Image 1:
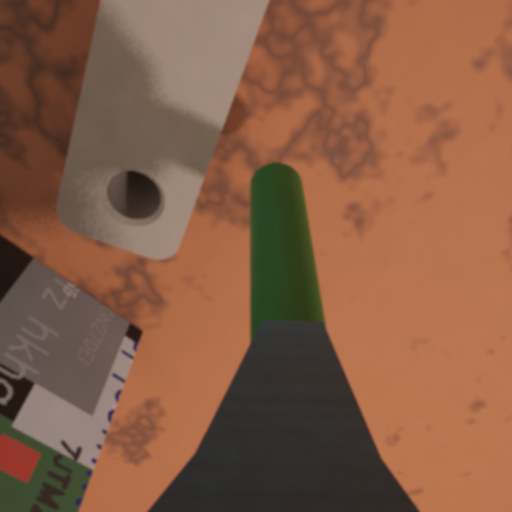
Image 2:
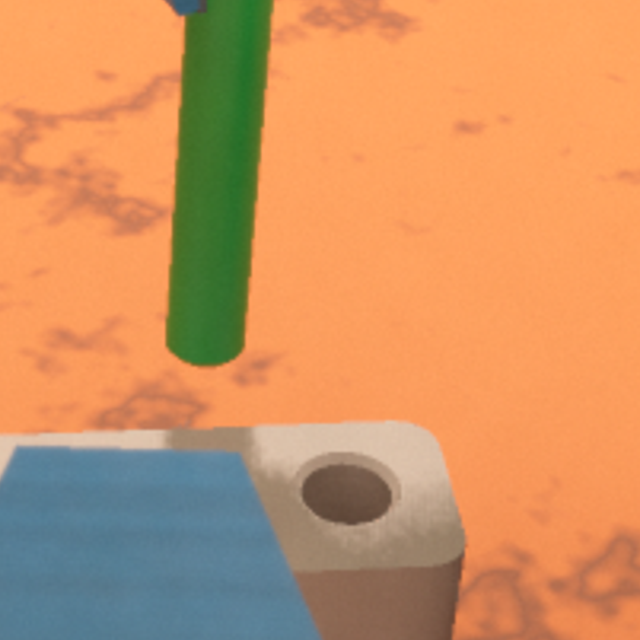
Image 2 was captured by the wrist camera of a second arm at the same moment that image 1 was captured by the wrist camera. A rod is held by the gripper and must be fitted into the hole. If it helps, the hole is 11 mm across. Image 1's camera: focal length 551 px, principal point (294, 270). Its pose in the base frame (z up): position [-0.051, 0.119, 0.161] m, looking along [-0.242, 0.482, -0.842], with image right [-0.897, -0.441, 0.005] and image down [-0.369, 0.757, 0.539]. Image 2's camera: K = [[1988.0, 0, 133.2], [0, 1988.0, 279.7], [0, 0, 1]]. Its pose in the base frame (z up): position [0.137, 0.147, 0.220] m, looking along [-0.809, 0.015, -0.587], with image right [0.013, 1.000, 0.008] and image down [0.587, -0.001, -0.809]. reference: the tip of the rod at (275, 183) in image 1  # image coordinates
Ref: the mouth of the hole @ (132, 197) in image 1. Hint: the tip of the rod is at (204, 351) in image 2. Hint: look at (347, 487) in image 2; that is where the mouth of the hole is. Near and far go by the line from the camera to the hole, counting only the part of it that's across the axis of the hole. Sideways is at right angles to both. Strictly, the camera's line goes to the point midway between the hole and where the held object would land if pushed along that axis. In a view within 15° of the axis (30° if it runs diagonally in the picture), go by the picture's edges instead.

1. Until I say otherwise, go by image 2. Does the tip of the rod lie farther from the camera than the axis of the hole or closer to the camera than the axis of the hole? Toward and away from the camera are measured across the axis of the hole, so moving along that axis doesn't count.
farther

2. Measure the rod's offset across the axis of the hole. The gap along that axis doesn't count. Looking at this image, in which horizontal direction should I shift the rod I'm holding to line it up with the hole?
To the right.

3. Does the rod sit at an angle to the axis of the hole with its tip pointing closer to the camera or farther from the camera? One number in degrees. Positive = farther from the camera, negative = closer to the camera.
-5

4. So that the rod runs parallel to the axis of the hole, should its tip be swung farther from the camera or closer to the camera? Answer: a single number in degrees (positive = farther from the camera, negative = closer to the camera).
5

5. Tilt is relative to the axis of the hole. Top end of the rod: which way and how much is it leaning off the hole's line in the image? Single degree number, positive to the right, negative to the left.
2°

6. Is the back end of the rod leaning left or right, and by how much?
Right, 2°
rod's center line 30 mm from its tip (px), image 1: (283, 274)
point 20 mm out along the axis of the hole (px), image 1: (104, 247)
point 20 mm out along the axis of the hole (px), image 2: (359, 357)
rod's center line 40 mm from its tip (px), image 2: (224, 71)
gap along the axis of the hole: 2 mm
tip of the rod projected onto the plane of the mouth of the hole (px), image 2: (203, 361)
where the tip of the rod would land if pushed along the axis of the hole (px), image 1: (276, 180)

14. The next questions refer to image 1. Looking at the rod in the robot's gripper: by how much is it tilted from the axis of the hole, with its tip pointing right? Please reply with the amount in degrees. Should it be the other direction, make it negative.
-5

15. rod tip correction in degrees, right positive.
5
